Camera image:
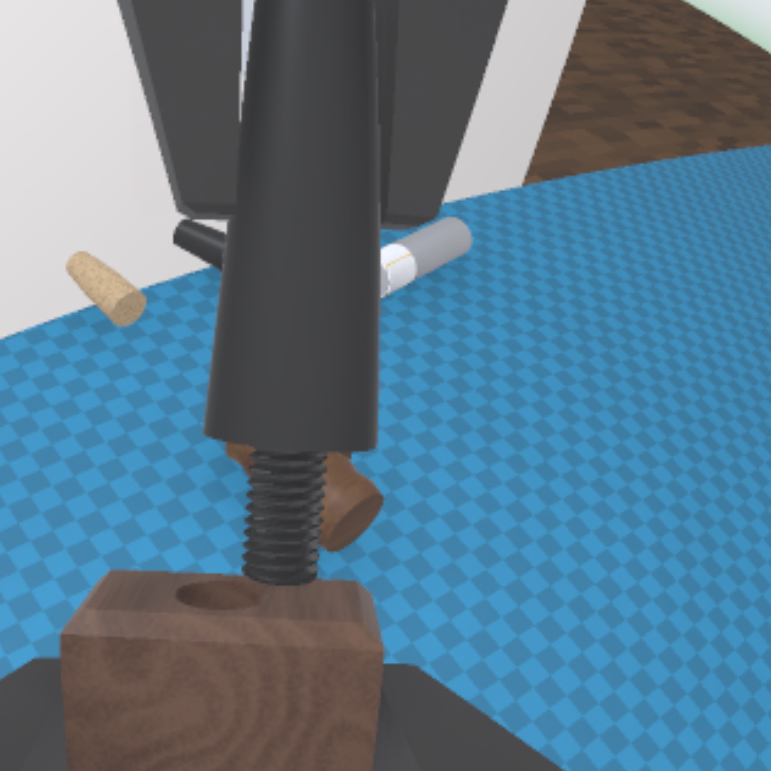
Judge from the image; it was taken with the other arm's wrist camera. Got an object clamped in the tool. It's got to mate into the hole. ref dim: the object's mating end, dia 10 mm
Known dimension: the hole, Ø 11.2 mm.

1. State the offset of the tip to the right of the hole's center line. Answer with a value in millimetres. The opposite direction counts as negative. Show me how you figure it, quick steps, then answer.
Tip at (279, 574), hole at (220, 594)
Gap along the axis ≈ 1.0 mm
Pushed straight in, it lands at (279, 582)
Its miss has a component of 58.2 px to the right
Scale that way ≈ 8.08 px/mm
Offset = 58.2 / 8.08 = 7.2 mm
=> 7.2

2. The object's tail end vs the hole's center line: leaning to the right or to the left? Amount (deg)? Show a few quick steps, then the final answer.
Tip at (279, 574)
50 mm back along its center line: (306, 172)
If it were straight, that would be at (290, 171)
The difference has a component of 16.3 px to the right
At about 8.51 px/mm, that's 16.3 / 8.51 = 1.9 mm
Its tail end leans asin(1.9 / 50) = 2° that way, so its tip points to the left
=> Right, 2°

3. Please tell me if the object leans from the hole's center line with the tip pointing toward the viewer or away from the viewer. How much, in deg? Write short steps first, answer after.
If it were straight, the object would be seen about 73° from end-on
It's seen about 73° from end-on
Its tail end leans 73 - 73 = 0°
=> 0°

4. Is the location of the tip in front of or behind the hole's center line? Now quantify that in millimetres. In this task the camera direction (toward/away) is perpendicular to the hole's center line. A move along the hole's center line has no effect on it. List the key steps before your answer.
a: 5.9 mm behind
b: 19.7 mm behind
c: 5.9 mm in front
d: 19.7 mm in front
Tip at (279, 574), hole at (220, 594)
Gap along the axis ≈ 1.0 mm
Pushed straight in, it lands at (279, 582)
Its miss has a component of 14.5 px away from the viewer
Scale that way ≈ 2.46 px/mm
Offset = 14.5 / 2.46 = 5.9 mm
=> a
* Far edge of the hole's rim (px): (222, 581)
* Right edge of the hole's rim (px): (266, 596)
